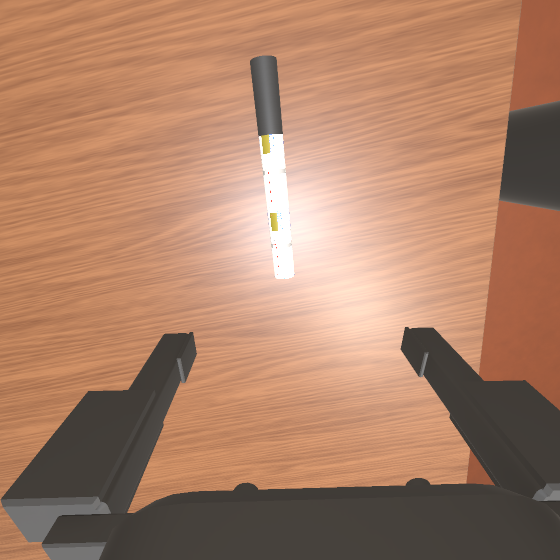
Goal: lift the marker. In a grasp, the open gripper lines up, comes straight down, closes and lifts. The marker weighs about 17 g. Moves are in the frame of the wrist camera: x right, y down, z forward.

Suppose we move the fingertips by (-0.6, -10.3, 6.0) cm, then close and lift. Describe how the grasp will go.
It's held firmly, and lifts cleanly.

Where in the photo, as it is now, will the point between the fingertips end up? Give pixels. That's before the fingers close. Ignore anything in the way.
(284, 175)

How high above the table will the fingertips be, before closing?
0.6 cm

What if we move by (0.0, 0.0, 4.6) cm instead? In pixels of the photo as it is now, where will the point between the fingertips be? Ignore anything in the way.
(294, 324)

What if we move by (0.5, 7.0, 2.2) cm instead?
(306, 455)
